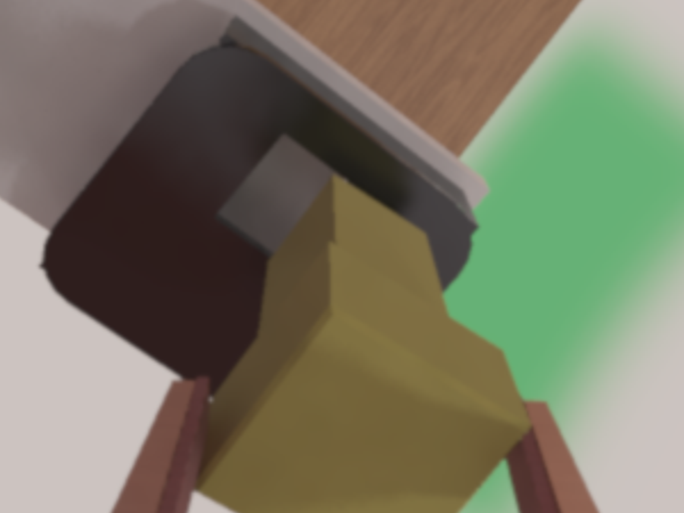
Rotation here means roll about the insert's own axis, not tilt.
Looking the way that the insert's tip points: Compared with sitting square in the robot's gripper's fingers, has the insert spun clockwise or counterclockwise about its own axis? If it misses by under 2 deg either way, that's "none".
Clockwise
